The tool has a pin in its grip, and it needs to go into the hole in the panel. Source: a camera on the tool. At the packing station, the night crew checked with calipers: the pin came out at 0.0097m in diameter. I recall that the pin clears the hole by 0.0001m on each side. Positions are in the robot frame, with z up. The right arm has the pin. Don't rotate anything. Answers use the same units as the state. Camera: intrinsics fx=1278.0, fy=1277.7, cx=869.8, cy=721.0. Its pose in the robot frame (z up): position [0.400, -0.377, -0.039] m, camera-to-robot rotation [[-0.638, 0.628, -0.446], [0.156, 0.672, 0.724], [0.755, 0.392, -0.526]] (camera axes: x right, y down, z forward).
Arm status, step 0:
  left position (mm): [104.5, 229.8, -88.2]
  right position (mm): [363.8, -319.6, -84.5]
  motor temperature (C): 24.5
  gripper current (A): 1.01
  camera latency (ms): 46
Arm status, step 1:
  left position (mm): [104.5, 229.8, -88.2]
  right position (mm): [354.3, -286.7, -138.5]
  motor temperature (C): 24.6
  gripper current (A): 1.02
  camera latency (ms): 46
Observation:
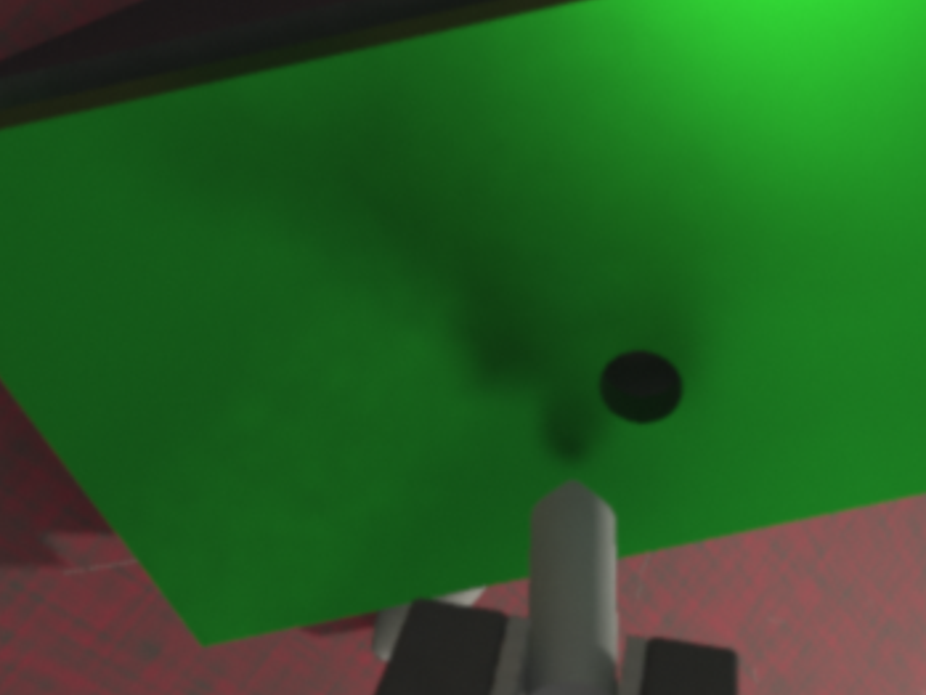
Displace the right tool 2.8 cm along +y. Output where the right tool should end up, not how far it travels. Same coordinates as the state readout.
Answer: [354.3, -258.7, -138.5]

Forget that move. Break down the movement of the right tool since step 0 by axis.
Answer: [-9.5, 32.9, -54.0]
